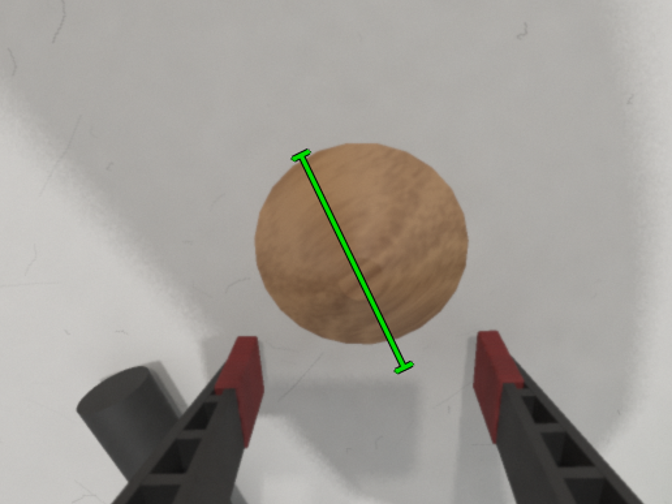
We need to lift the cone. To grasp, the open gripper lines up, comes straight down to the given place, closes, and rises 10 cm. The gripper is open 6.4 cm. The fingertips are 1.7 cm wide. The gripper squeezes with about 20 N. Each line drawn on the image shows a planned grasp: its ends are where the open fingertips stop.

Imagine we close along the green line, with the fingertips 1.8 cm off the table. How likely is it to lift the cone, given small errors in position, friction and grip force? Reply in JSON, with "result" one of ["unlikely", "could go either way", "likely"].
{"result": "unlikely"}
